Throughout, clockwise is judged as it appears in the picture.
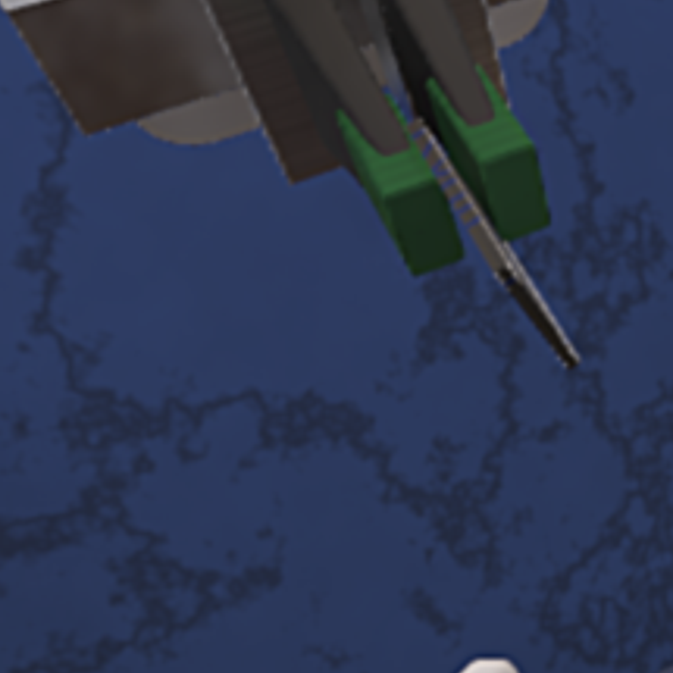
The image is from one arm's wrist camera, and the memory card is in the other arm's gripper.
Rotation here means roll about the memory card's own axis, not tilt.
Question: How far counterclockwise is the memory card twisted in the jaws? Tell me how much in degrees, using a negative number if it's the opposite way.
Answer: 16
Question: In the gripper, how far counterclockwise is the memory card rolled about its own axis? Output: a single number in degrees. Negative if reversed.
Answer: 16
